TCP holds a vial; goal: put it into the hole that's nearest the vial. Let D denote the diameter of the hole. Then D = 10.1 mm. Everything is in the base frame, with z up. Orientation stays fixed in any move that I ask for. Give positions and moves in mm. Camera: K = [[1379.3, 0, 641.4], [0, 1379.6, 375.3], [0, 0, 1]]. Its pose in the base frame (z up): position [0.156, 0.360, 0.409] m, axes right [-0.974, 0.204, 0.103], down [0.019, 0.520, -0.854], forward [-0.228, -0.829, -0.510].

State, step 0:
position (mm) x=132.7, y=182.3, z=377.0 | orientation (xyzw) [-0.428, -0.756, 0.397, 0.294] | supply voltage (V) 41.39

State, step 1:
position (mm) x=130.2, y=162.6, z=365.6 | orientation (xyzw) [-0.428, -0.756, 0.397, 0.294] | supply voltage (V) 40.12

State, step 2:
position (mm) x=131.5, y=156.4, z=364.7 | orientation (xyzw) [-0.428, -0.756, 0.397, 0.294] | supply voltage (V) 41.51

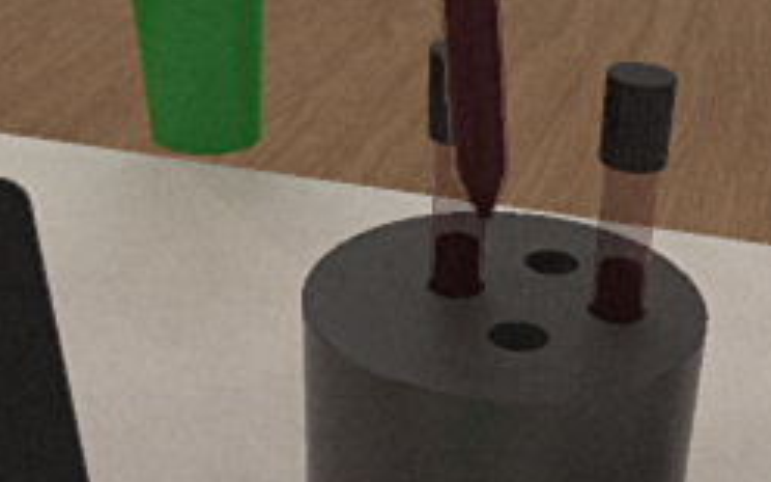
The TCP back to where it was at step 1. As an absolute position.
x=130.2, y=162.6, z=365.6
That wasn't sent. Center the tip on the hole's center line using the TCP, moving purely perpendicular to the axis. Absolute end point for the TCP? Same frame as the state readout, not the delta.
x=125.4, y=160.3, z=364.7
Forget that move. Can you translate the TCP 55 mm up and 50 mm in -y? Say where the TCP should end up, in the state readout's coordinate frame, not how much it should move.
x=131.5, y=106.4, z=419.7
